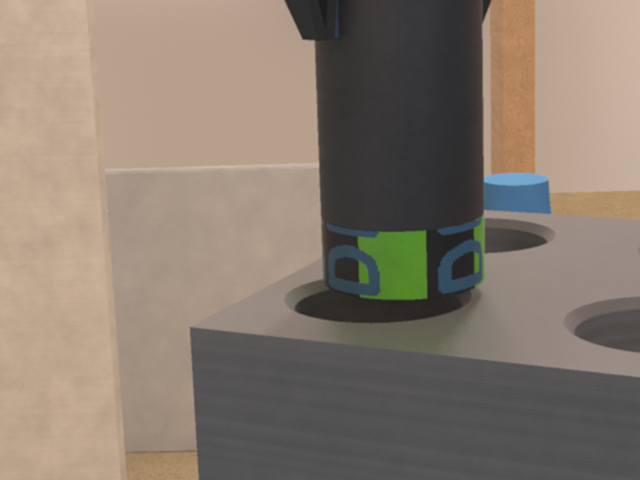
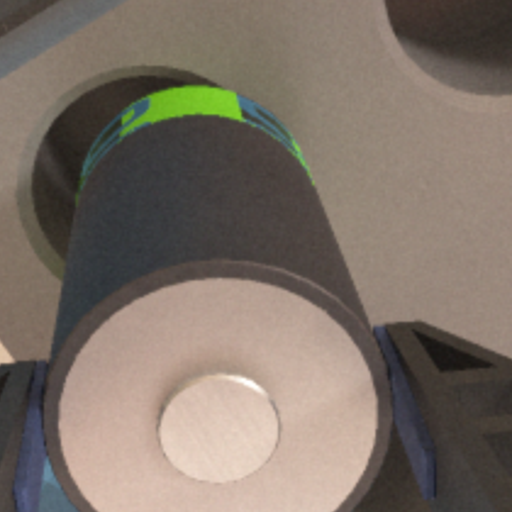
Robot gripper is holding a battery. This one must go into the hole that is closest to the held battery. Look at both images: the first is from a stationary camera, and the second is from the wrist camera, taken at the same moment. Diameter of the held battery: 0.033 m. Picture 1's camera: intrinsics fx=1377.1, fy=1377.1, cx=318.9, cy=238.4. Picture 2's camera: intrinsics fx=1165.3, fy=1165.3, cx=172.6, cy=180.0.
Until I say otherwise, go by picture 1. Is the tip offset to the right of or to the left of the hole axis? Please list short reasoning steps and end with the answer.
Tip at (403, 279), hole at (377, 296)
Gap along the axis ≈ 2.3 mm
Pushed straight in, it lands at (403, 290)
Its miss has a component of 26.3 px to the right
Scale that way ≈ 4.91 px/mm
Offset = 26.3 / 4.91 = 5.4 mm
Answer: Right
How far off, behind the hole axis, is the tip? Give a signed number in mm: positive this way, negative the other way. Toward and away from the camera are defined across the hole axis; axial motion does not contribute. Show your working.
Picture 1: tip at (403, 279), hole at (377, 296)
Picture 2: tip at (194, 197), hole at (148, 193)
Let g be the gap along the axis, d the offset away from picture 1's camera, and s the offset to the right in picture 1
s ≈ 5.3 mm
In picture 1 it looks 3.2 mm out along the axis: 0.96 g + 0.27 d = 3.2
In picture 2 it looks 0.6 mm out along the axis: 0.34 g - 0.78 d + 0.53 s = 0.6
Solving: g = 2.3 mm, d = 3.8 mm
Answer: +3.8
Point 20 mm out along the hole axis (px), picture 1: (375, 199)
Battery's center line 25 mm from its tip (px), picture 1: (400, 159)
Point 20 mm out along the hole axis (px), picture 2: (147, 247)
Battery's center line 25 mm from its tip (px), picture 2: (201, 268)
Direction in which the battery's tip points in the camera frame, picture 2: [-0.02, -0.33, 0.94]
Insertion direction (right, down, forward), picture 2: [-0.02, -0.33, 0.94]
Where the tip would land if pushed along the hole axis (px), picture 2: (193, 192)
